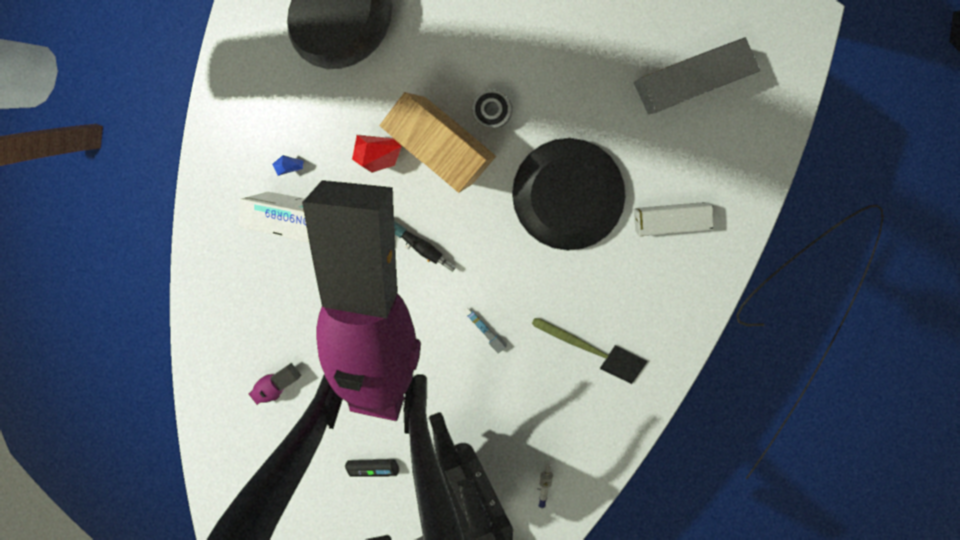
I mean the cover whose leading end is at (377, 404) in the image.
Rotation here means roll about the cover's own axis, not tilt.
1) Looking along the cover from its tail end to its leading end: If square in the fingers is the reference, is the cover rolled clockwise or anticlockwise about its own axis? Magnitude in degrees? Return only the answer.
10 degrees clockwise
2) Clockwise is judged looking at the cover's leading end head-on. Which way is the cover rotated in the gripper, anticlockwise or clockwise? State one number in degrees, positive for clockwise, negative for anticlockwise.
-10
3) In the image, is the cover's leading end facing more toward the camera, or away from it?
Away
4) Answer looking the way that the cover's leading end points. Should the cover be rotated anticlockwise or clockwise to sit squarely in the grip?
Anticlockwise
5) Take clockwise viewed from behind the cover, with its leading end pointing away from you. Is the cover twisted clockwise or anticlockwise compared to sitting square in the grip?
Clockwise
